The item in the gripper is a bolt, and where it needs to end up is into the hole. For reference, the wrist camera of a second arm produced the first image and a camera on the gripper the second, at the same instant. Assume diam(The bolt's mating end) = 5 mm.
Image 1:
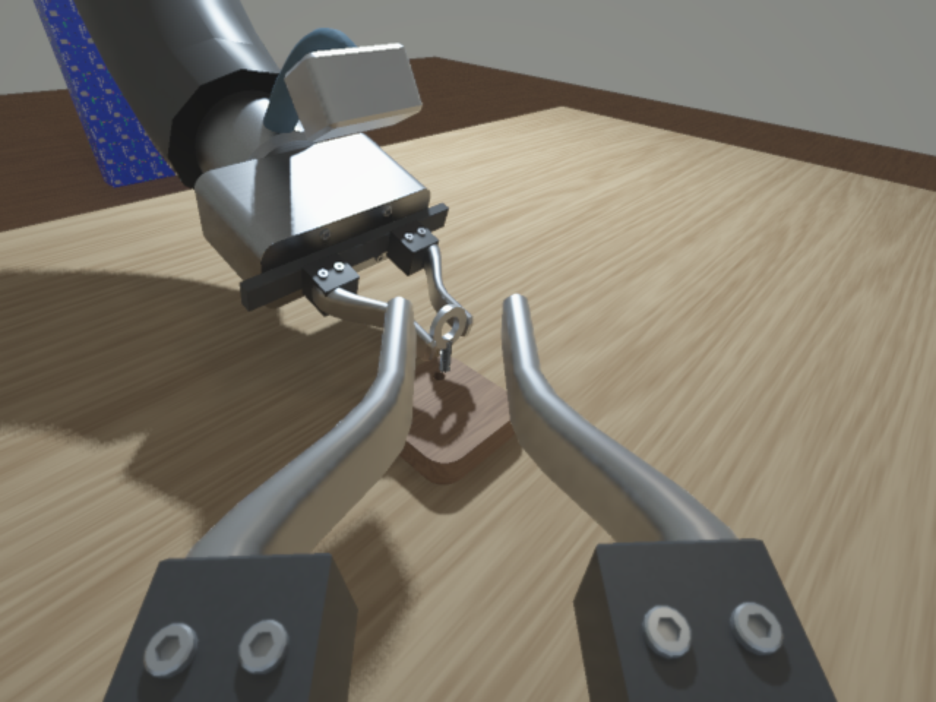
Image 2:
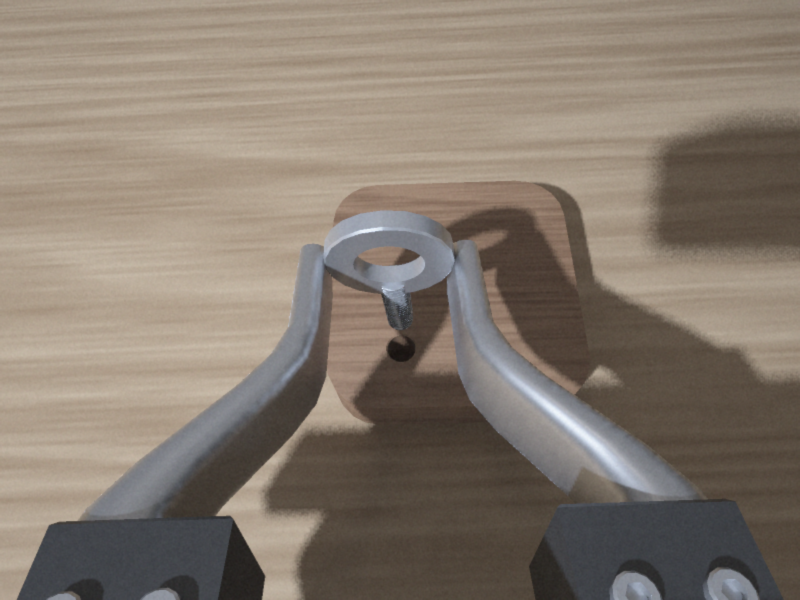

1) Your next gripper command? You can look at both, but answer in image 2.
Swing the bolt's top 2° right, pivoting on its bottom. Shift the bolt 4 mm towards the camera. Then slide it straight in.
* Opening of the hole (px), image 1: (439, 375)
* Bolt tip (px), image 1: (444, 369)
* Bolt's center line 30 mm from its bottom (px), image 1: (449, 312)
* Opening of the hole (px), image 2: (401, 348)
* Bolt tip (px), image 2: (400, 318)
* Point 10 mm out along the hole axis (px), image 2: (399, 328)
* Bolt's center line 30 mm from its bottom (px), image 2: (384, 230)
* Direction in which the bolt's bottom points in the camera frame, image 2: [0.08, 0.44, 0.89]
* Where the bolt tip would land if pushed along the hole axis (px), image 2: (401, 331)
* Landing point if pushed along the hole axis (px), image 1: (444, 379)
